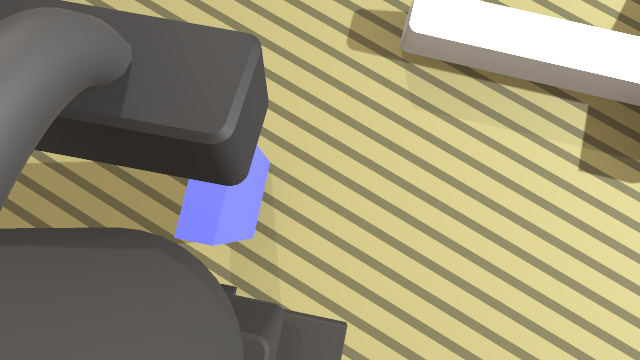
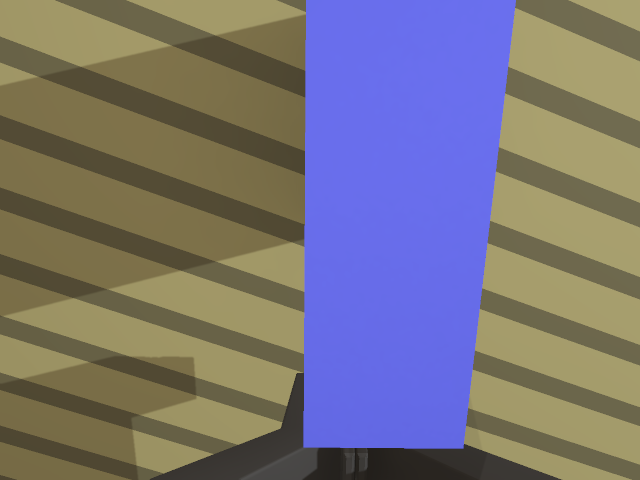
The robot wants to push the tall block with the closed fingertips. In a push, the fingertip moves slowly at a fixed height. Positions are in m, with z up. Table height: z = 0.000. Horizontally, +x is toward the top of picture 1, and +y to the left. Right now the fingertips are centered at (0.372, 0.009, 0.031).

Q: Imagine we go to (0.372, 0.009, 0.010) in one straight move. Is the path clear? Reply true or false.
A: true
